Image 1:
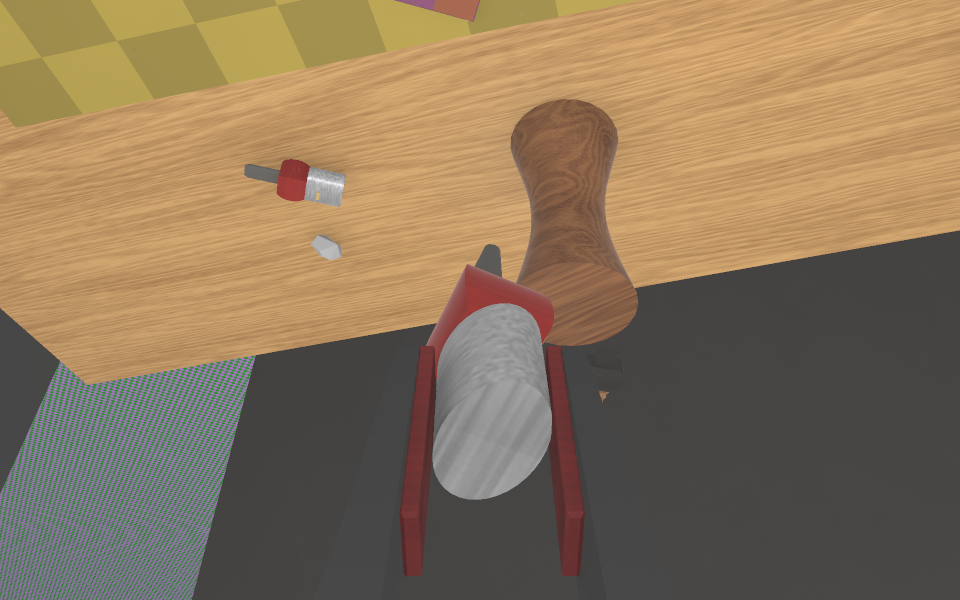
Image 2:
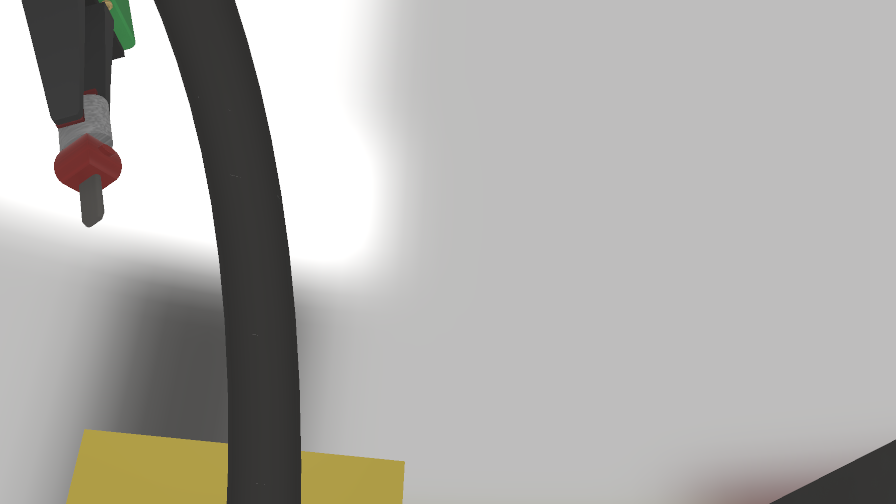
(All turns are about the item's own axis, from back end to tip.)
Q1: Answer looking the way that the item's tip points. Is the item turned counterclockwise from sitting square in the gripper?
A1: No
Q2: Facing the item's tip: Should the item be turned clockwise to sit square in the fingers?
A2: Yes
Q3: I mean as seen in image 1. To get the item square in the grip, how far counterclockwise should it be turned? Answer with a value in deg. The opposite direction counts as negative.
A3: 25
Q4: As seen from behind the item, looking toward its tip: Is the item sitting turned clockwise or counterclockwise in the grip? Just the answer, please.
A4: Clockwise
